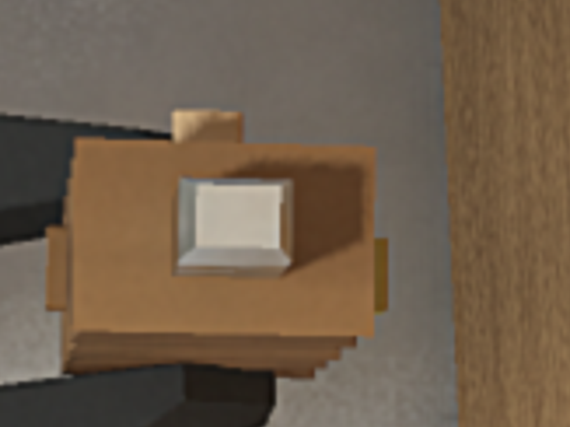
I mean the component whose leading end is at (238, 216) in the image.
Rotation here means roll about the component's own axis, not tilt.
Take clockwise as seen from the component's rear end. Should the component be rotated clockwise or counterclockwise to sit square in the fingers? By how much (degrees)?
clockwise, 4.2°
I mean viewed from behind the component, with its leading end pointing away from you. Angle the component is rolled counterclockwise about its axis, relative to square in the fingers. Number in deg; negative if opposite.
4.2
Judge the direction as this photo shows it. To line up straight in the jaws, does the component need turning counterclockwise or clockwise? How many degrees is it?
counterclockwise, 4.2°
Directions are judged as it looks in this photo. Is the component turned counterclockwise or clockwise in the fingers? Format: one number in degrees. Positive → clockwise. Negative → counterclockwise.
4.2
